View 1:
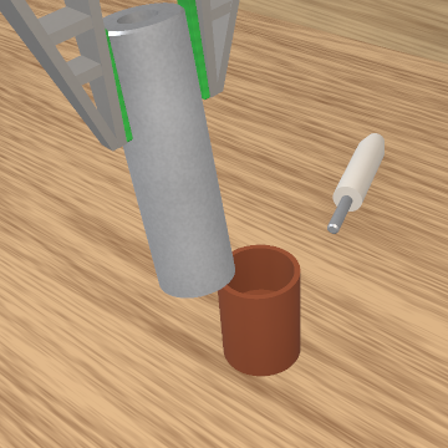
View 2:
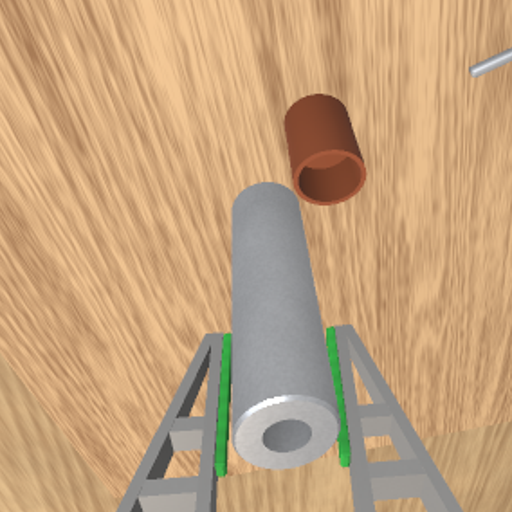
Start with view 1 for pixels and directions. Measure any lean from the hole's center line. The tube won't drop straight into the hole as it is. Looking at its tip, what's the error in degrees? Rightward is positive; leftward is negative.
+5.6°

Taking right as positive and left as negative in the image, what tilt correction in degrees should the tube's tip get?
-5.6°

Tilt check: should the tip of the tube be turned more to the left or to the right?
left

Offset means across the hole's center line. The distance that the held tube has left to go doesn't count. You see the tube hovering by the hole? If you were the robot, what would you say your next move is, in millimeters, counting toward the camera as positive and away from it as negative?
-12.2 mm

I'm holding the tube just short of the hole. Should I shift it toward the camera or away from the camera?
I should shift it away from the camera.

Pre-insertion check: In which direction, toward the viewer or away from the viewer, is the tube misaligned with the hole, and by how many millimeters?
Toward the viewer, 12.2 mm

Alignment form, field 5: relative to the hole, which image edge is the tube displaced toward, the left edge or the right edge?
Left edge

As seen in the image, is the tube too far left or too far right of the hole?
Too far left

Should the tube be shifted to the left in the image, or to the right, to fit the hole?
It should be shifted to the right.

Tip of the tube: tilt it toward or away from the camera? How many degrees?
Away, 7.3°

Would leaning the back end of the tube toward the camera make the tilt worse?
No

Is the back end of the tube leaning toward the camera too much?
No
